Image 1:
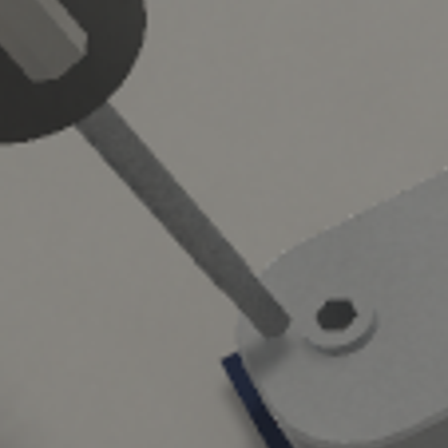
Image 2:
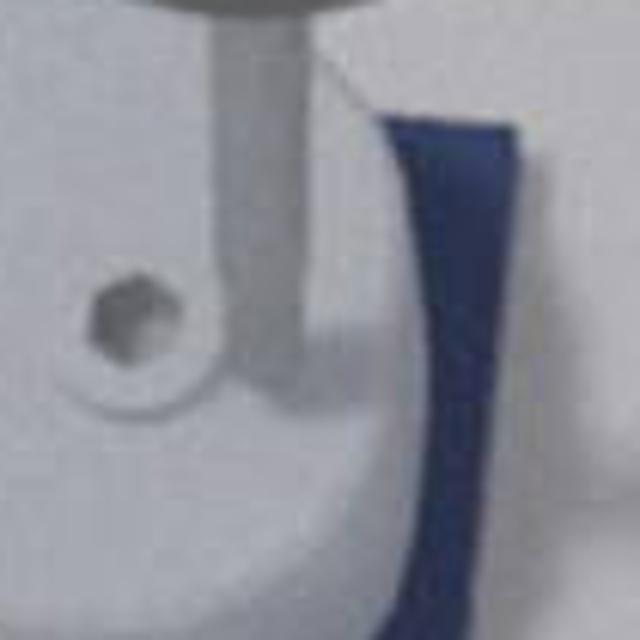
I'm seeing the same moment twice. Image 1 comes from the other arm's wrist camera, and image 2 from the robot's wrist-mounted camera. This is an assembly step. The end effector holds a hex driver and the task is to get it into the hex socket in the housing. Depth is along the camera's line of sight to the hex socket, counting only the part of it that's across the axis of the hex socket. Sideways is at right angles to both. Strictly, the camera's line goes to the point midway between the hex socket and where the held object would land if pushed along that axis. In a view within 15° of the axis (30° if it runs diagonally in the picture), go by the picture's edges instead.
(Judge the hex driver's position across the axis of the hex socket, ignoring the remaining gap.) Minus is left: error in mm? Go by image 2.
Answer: 4.7 mm
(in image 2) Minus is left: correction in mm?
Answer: -4.7 mm
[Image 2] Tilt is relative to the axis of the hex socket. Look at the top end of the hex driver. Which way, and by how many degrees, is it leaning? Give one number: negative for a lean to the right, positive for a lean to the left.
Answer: -5°
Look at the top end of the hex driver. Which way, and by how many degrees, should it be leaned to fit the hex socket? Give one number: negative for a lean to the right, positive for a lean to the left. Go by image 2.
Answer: +5°
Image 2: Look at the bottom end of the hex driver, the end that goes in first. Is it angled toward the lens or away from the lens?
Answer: away
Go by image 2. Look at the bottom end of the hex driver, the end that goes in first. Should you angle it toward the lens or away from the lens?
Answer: toward
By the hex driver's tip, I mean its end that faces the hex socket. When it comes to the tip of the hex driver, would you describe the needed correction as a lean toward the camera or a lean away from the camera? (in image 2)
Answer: Toward
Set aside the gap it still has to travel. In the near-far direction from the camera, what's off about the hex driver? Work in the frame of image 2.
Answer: It's too near the camera.
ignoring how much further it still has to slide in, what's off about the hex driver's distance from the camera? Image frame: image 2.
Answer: it's too close
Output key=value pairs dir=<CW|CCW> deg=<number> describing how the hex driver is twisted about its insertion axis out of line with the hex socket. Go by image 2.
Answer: dir=CCW deg=8
